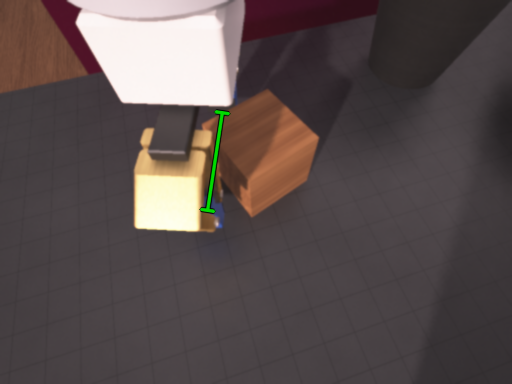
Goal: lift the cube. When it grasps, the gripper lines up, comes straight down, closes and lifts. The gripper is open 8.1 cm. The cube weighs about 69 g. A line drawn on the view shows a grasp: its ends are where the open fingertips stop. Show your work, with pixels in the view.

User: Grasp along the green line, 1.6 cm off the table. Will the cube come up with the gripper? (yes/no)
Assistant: Open fingertips: (207, 210) and (222, 112)
Way in: clear.
The fingers overlap it by 3.3 cm from their tips.
They meet a corner or a slope.
That's too steep for friction to hold.
Answer: no
